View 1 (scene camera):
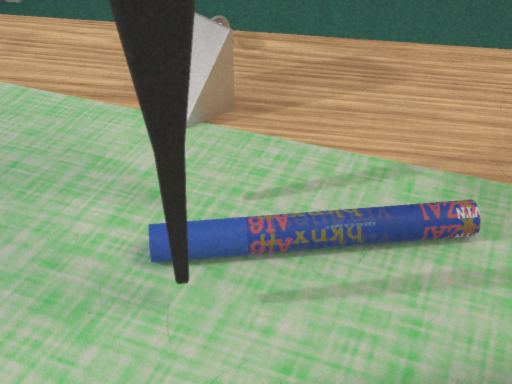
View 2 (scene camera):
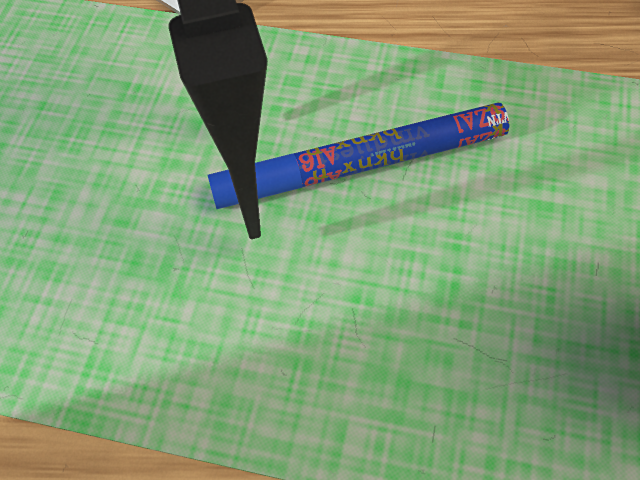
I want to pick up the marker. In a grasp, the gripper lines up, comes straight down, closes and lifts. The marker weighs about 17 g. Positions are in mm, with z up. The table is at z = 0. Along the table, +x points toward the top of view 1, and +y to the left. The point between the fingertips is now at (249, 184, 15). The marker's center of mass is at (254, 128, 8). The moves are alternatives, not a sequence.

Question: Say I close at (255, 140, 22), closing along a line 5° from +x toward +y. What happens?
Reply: The fingers miss it, and close on air.

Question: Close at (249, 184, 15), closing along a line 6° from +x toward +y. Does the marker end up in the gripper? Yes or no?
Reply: No

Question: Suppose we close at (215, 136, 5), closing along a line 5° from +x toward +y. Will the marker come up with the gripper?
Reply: No
